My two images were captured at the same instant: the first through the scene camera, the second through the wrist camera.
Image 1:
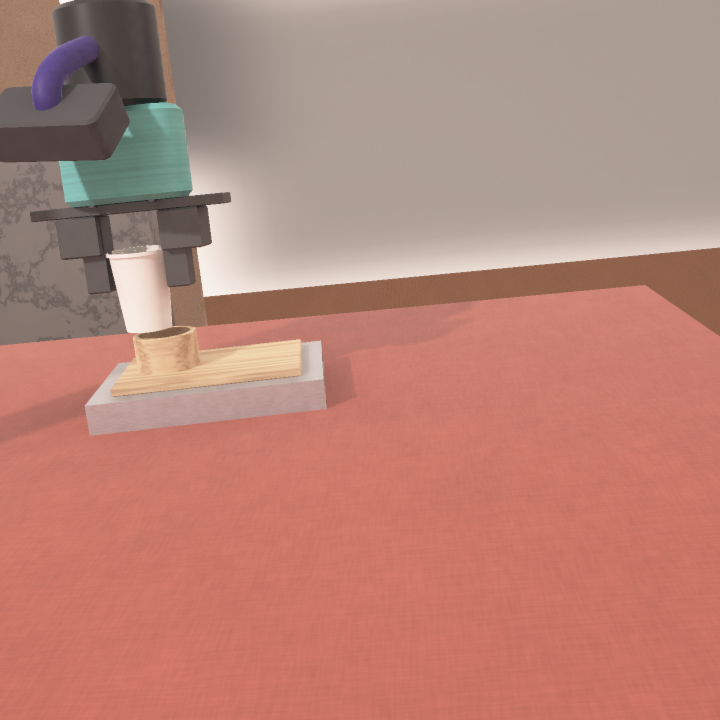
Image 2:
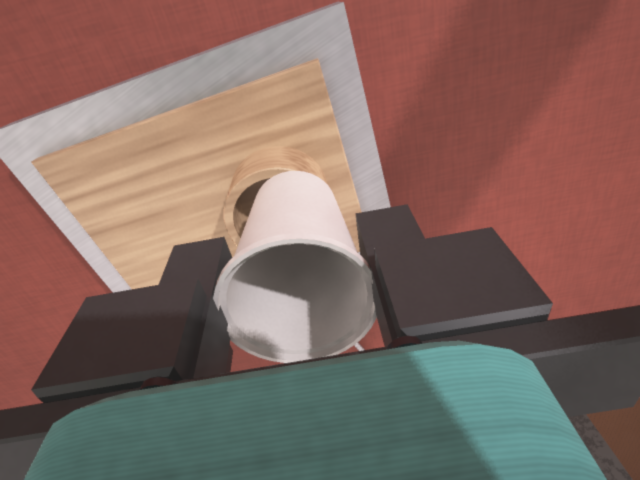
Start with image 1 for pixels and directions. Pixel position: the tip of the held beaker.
(149, 328)

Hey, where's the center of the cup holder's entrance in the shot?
(164, 332)

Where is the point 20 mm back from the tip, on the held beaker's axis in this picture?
(144, 294)

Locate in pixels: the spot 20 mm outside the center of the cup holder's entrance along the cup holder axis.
(159, 299)

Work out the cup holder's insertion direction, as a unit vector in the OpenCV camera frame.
[0.10, 0.97, 0.24]

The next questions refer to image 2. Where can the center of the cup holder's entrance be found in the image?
(278, 219)

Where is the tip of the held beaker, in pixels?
(295, 209)

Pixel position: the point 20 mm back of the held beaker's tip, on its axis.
(296, 243)

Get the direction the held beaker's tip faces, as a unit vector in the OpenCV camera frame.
[-0.07, -0.55, 0.83]

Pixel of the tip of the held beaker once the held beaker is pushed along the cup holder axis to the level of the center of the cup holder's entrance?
(295, 202)

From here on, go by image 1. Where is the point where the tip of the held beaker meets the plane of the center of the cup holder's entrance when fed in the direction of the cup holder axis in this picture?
(150, 335)

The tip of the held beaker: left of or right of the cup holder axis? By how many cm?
left, 0.79 cm

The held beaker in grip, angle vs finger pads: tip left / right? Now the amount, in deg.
left, 0.2°

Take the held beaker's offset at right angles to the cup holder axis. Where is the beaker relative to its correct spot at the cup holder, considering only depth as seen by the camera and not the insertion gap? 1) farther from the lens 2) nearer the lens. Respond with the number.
2

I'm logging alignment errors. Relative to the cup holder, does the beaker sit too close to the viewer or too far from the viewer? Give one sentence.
It sits too close to the viewer.
